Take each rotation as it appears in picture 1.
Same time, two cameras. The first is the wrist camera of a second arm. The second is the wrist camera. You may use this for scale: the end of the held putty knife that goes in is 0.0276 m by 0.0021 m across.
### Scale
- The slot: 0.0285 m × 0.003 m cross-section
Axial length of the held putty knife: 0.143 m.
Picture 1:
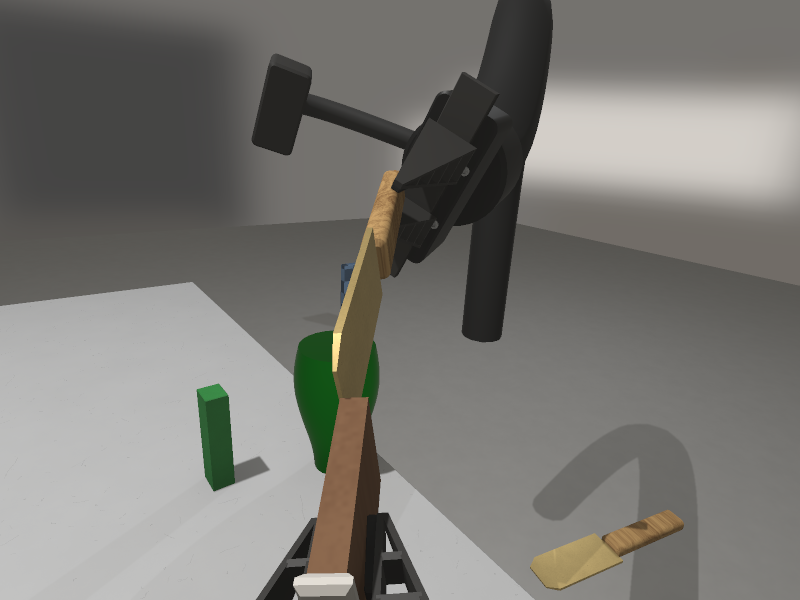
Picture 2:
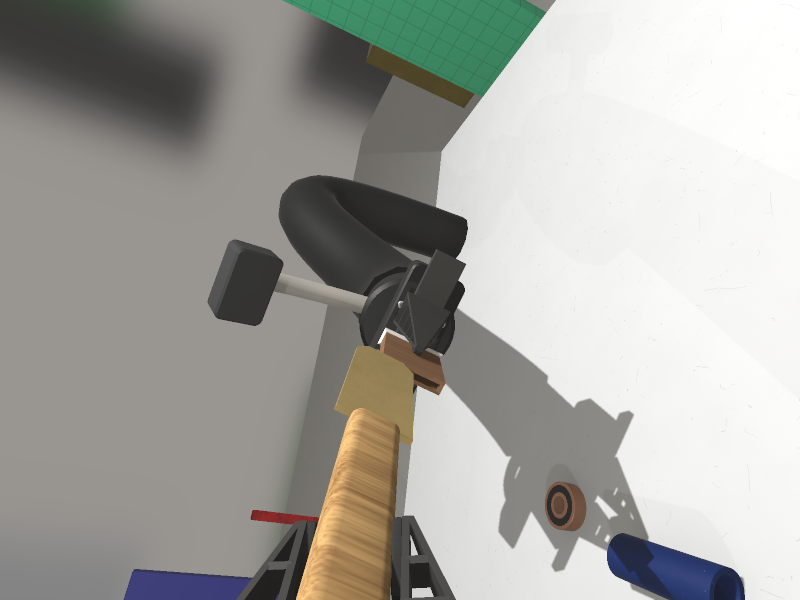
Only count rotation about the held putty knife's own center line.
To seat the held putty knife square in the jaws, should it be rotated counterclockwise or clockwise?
clockwise
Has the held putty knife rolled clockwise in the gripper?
no
